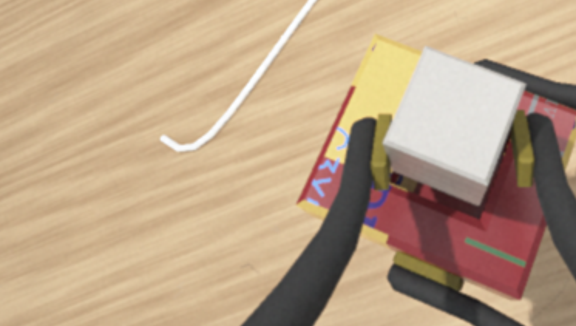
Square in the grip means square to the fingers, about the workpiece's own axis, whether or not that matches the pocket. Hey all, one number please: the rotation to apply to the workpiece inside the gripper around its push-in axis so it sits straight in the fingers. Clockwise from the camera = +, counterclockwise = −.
-23.2°
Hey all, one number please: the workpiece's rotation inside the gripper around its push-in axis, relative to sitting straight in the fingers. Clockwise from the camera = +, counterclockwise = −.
23.2°
